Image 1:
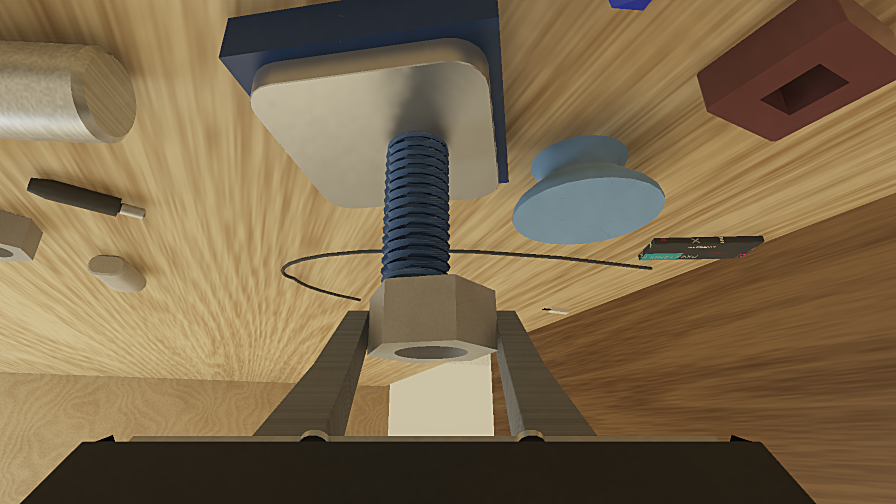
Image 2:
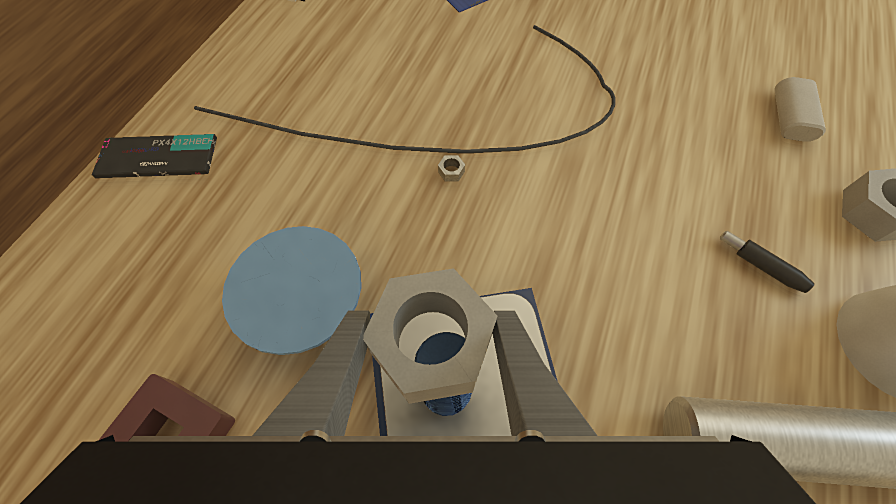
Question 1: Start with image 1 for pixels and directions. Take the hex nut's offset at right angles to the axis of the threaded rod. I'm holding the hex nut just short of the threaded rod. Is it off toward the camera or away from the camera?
It's off away from the camera.

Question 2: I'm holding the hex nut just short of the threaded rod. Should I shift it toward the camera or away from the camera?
I should shift it toward the camera.

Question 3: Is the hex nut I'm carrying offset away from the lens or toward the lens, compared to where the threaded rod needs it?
It's offset away from the lens.

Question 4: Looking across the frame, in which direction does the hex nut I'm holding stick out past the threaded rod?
To the right.

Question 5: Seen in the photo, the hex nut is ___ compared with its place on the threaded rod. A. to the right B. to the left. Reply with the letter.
A
